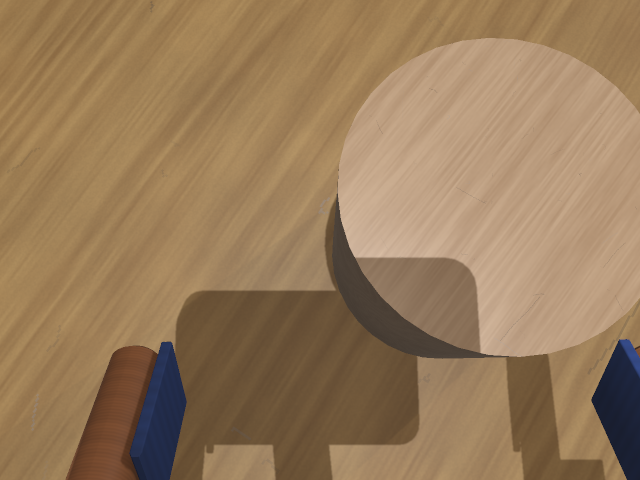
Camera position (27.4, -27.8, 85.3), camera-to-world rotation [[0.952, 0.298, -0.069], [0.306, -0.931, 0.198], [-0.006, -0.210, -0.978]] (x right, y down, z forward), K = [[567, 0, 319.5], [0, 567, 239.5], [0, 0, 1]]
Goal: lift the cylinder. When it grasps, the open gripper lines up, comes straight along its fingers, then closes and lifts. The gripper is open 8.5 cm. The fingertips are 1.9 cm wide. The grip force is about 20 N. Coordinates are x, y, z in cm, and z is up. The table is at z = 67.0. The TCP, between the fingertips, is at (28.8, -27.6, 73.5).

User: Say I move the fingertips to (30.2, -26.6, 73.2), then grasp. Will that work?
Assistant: No

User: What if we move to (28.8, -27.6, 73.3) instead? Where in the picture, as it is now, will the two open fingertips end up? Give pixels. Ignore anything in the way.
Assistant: (183, 371) and (597, 369)

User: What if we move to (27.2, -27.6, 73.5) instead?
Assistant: (107, 347) and (526, 345)

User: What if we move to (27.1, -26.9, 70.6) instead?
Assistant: (156, 325) and (487, 324)

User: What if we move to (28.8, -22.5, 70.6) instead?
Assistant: (274, 186) and (589, 184)
